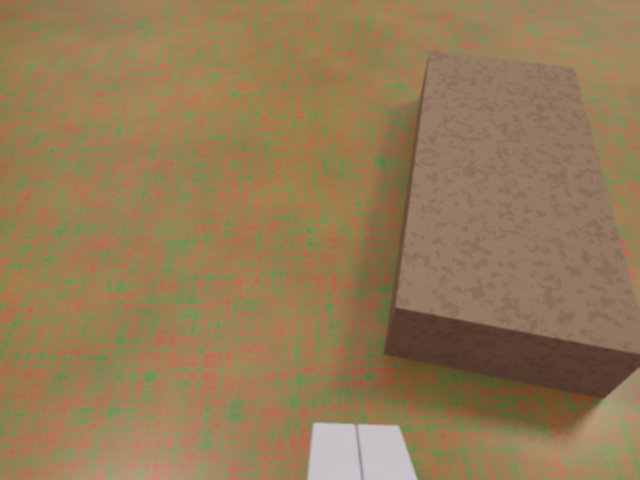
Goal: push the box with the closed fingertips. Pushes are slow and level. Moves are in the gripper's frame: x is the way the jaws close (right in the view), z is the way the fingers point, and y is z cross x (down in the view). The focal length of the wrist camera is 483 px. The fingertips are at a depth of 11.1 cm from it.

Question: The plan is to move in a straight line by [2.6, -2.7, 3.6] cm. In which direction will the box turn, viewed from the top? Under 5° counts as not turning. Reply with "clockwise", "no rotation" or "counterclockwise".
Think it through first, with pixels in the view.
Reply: The push goes from [355, 442] to [439, 286].
In the view, it goes mostly up.
The center of mass is at [496, 184]. Projected to the push's height, it's at [503, 167].
The push's line passes through the center of mass.
Pushing up, through the center of mass, slides it with almost no turn.
Answer: no rotation

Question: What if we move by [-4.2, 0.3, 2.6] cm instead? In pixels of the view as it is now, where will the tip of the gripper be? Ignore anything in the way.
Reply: [199, 389]

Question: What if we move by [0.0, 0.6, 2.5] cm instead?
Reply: [348, 407]
